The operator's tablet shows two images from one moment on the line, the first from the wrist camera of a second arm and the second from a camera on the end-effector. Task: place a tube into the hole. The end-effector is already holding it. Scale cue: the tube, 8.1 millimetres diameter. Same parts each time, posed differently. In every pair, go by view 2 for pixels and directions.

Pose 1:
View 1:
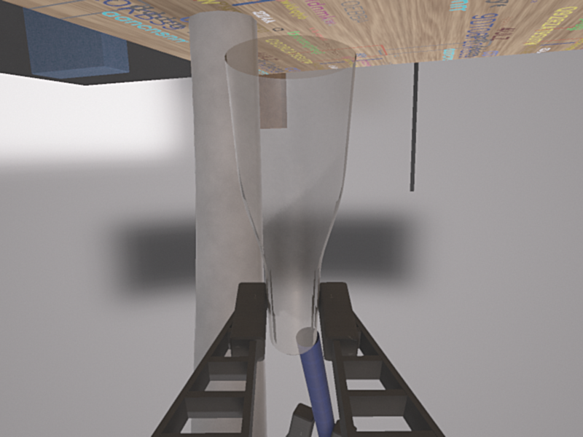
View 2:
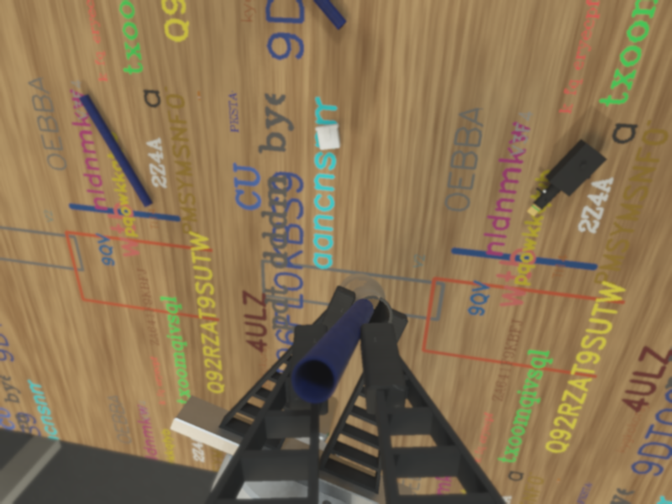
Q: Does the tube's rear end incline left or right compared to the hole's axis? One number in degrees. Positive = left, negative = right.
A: 9
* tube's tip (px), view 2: (363, 309)
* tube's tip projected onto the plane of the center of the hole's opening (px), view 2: (362, 308)

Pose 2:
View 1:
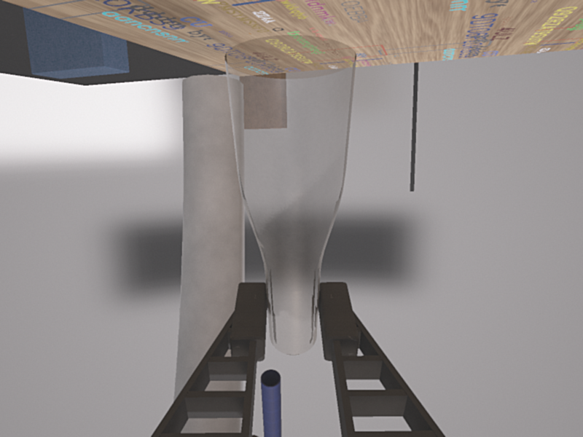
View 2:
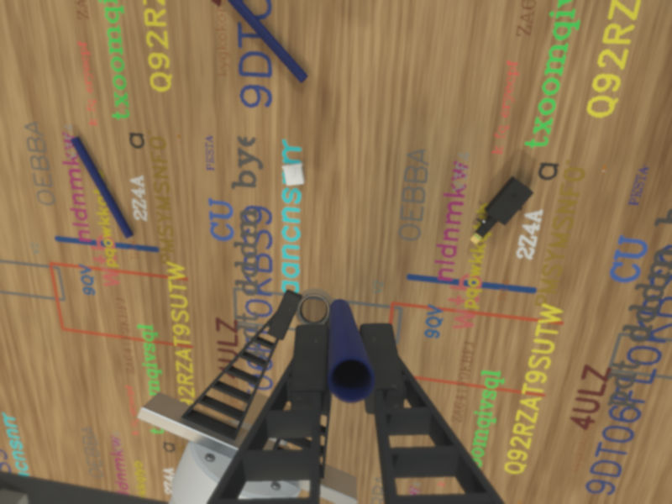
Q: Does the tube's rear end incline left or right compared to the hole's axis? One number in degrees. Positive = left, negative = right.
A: 2
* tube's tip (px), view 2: (339, 309)
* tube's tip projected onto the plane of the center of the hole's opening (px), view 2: (336, 308)

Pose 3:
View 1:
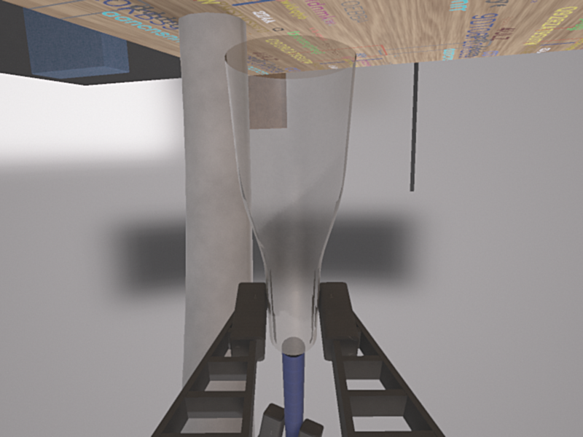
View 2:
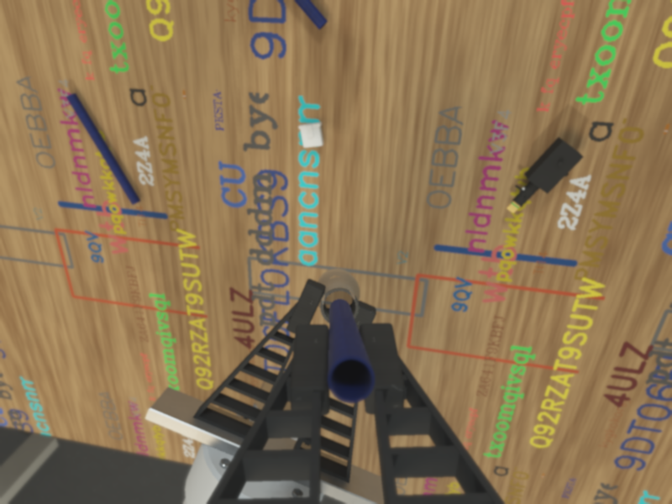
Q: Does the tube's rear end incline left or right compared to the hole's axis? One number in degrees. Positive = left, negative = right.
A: 0
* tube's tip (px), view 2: (339, 309)
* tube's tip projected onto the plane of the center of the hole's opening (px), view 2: (339, 307)

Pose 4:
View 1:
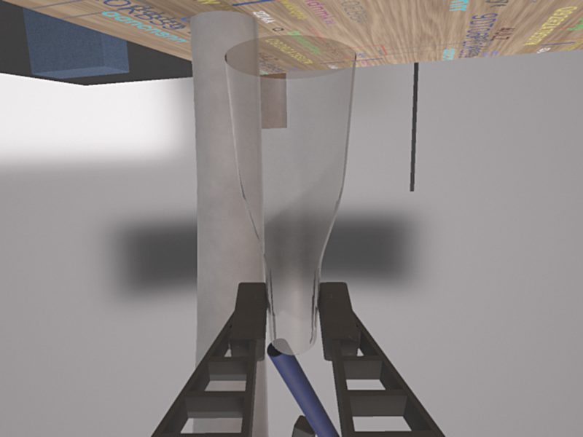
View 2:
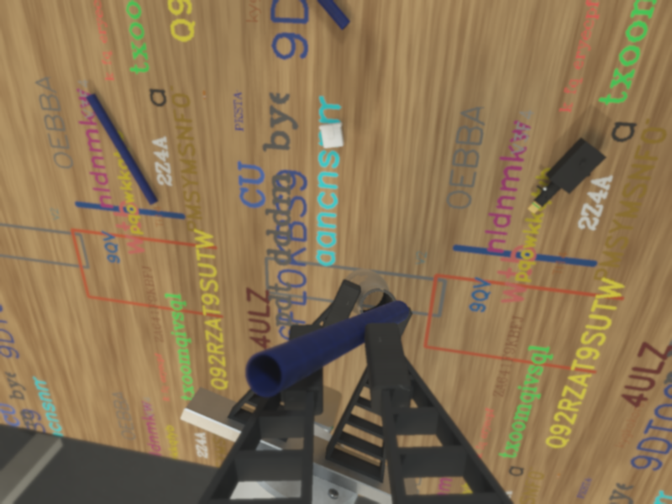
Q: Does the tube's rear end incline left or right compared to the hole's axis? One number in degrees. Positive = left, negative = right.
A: 22
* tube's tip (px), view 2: (398, 311)
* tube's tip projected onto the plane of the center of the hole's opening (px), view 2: (394, 307)

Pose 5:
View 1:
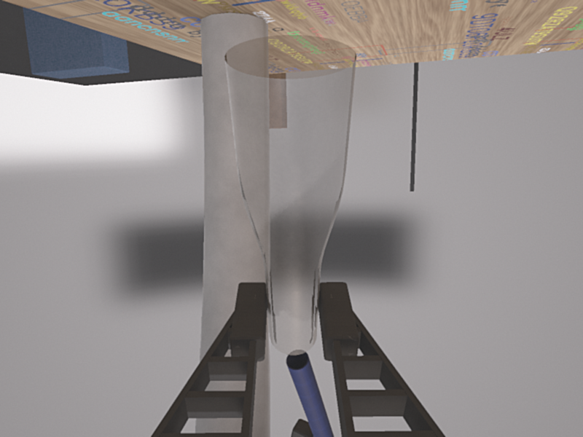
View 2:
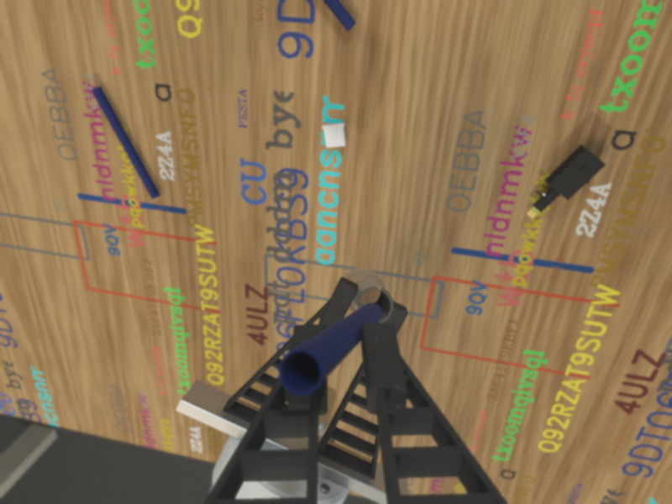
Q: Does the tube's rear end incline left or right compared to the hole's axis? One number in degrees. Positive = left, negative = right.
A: 12
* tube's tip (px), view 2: (371, 313)
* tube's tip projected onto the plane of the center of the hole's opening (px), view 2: (369, 309)
